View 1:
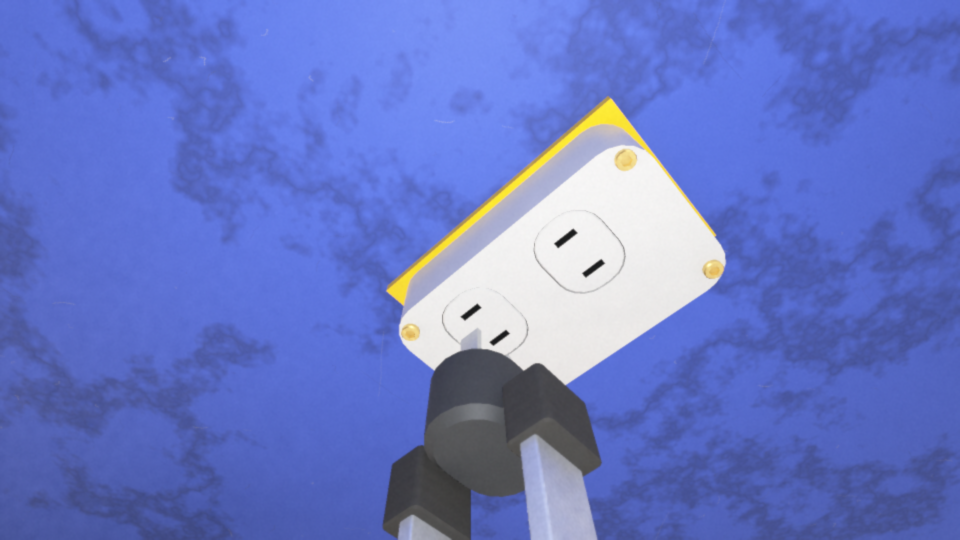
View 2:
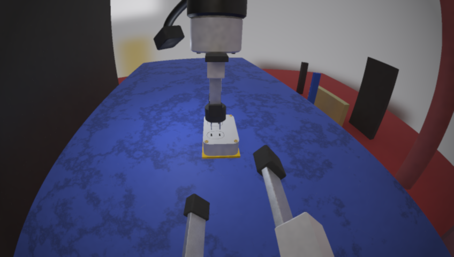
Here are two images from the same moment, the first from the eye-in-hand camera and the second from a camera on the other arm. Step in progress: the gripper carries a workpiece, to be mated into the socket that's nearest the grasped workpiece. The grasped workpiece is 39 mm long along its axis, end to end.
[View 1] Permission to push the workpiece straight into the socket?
Yes. It's lined up and straight, so slide it straight in.
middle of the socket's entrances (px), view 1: (485, 325)
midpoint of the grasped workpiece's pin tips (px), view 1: (486, 348)
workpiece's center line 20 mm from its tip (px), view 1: (487, 398)
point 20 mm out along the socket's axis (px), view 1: (487, 368)
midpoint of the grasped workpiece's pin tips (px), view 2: (215, 128)
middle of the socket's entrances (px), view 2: (215, 134)
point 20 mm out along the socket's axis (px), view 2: (215, 123)
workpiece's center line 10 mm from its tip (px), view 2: (215, 123)
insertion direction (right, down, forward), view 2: [-0.03, 0.84, 0.54]
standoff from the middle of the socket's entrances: 11.1 mm
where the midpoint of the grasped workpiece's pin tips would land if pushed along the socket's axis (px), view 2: (215, 134)
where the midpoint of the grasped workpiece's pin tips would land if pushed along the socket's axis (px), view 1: (485, 325)
